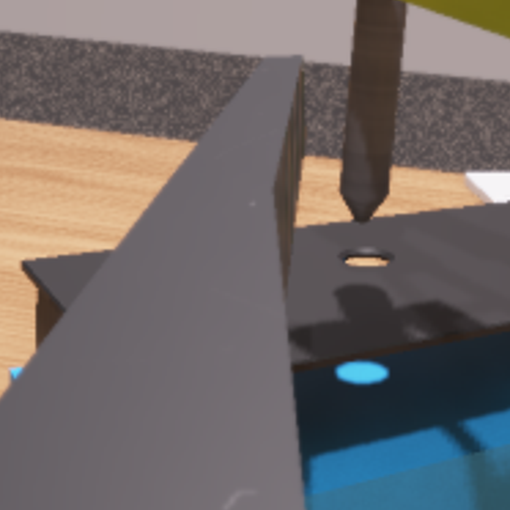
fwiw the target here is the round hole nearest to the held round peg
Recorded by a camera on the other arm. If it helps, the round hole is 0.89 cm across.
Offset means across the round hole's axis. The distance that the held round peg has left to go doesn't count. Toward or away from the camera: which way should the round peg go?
Away from the camera
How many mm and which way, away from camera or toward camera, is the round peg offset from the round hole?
15.1 mm toward the camera.
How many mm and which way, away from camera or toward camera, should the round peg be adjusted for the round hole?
15.1 mm away from the camera.
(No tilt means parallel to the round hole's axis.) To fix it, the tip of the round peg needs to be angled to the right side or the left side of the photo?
It needs to be angled to the right side.
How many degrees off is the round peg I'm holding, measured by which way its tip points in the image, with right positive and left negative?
-3°
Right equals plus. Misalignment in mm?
-1.2 mm
